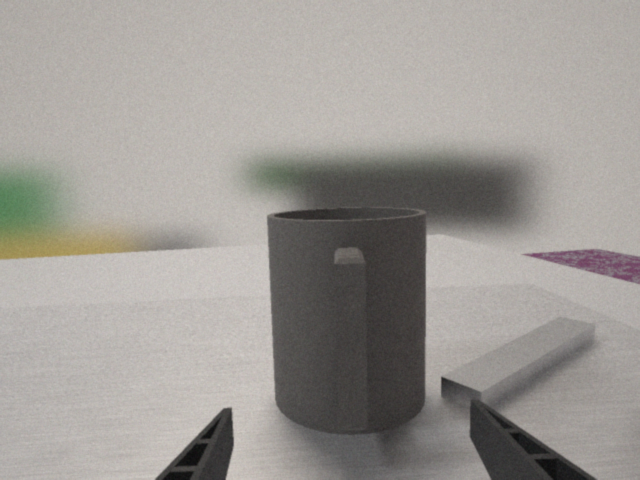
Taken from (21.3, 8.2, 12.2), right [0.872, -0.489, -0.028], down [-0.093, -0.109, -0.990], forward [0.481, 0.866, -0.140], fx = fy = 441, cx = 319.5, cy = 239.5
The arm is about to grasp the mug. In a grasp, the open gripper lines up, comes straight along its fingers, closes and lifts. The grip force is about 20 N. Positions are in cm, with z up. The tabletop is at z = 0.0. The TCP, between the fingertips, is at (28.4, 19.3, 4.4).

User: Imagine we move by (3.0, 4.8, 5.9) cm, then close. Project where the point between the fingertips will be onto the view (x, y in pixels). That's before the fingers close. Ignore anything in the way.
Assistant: (346, 221)

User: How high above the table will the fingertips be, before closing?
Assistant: 10.3 cm

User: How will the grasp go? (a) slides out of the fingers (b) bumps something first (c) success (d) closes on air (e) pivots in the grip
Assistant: d
